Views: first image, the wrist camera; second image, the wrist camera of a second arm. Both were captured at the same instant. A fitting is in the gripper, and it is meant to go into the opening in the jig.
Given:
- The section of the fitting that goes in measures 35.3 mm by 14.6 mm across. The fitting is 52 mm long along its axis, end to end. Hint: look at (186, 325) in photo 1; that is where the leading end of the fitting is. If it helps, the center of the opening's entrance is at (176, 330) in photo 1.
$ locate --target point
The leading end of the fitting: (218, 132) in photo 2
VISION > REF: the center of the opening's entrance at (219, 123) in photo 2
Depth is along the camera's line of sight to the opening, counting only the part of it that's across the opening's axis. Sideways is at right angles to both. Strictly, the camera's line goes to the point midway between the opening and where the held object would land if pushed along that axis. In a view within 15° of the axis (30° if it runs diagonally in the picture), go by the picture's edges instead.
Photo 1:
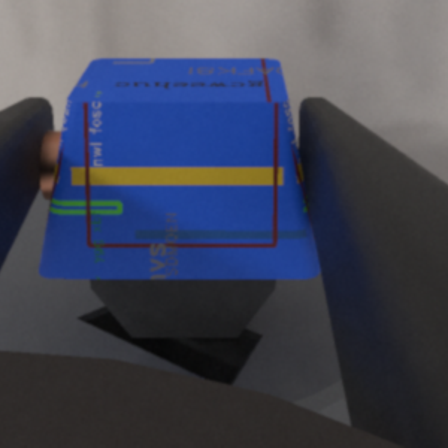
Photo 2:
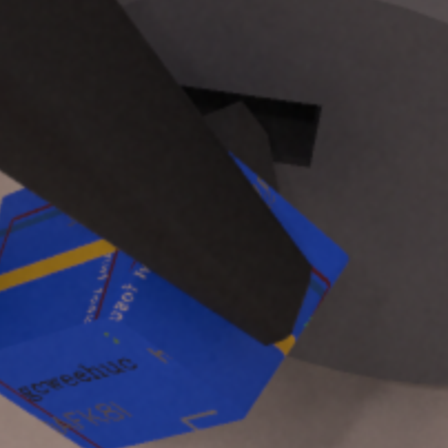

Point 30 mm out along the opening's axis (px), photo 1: (173, 194)
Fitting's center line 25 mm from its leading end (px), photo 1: (184, 213)
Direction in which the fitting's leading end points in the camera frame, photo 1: [0.00, 0.96, 0.29]
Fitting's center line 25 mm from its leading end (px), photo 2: (166, 246)
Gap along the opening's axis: 0.2 mm
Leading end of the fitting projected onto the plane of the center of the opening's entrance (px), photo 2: (218, 131)
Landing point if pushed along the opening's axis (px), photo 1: (186, 325)
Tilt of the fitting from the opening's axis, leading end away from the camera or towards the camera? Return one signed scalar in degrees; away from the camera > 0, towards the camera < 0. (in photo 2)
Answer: 0
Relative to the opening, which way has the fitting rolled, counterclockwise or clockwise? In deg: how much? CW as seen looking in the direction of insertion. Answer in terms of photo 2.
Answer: 36° counterclockwise
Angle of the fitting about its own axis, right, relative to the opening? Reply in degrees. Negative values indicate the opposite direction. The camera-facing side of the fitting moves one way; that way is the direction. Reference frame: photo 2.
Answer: -36
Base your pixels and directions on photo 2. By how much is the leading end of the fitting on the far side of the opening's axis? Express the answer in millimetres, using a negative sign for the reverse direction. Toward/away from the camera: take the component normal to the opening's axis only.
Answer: 2.5
